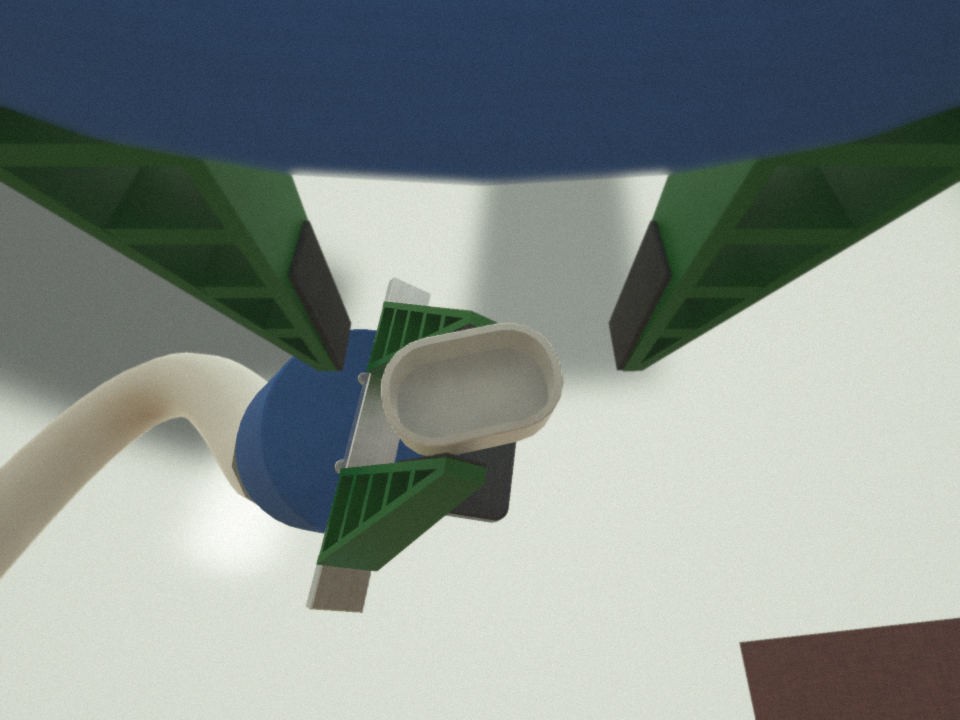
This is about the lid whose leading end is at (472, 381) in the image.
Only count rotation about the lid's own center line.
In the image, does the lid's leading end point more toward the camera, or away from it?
Toward

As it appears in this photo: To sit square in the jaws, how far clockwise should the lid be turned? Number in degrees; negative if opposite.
+21

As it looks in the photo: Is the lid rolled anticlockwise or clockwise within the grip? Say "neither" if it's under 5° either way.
Anticlockwise

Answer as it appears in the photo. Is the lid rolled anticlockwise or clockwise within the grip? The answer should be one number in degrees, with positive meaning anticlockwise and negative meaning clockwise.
+21
